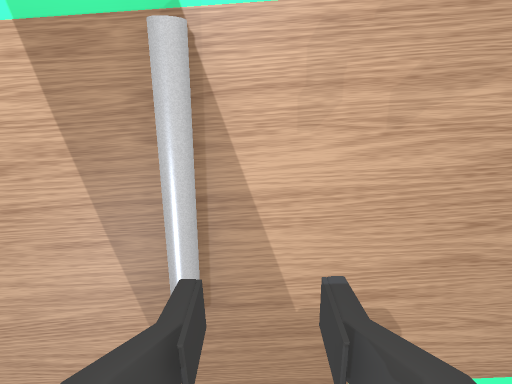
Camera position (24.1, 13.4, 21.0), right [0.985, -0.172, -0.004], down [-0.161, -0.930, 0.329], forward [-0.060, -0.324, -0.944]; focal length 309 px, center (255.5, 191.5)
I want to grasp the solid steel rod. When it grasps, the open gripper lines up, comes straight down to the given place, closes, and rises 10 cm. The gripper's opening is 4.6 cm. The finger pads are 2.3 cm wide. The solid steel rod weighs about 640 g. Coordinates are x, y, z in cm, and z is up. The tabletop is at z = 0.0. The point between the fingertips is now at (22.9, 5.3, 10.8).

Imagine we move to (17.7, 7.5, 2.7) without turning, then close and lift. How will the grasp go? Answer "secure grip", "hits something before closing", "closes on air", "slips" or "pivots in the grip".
closes on air

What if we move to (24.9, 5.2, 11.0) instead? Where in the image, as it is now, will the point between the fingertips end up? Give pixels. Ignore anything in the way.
(315, 300)

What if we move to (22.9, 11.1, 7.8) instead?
(238, 144)

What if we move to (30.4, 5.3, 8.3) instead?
(424, 243)

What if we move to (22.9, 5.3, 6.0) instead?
(260, 243)
